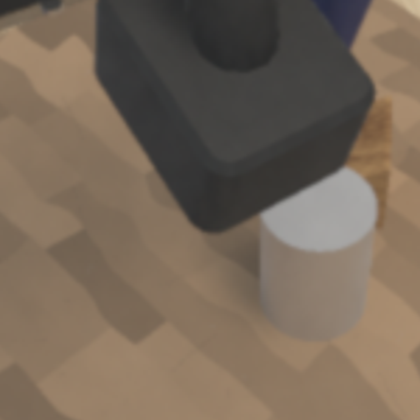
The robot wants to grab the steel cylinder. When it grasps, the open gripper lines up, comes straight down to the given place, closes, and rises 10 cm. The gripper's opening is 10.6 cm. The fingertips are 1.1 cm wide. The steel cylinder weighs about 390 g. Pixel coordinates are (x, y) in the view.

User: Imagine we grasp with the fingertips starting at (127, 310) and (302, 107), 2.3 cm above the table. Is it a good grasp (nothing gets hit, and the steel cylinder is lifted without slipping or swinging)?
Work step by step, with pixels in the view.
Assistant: Way in: clear.
Between the pads: nothing. They close 1.5 cm to the side of it.
Answer: No
